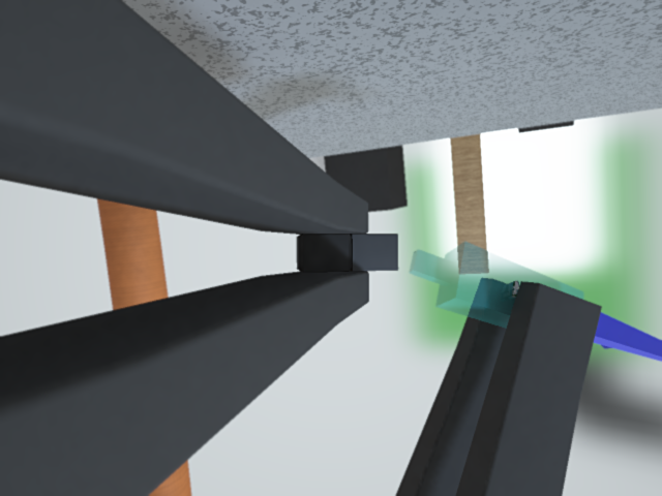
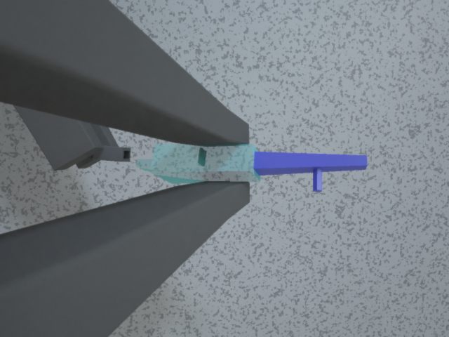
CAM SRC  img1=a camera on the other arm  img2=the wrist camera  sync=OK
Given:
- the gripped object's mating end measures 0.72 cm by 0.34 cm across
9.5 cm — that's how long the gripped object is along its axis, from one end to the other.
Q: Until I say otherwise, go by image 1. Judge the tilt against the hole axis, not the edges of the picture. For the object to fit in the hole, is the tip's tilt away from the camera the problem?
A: Yes
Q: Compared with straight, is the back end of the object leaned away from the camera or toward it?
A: Toward the camera
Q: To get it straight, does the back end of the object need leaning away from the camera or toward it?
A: Away from the camera
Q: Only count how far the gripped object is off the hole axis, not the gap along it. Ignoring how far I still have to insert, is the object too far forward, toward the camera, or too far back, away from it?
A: It's too far back.
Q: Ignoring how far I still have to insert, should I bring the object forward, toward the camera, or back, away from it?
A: I should bring it forward.
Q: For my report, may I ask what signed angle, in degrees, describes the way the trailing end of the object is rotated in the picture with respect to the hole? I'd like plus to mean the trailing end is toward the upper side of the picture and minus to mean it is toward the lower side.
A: -20°
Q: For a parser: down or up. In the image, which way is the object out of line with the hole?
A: down
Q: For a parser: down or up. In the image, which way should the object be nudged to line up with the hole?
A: up
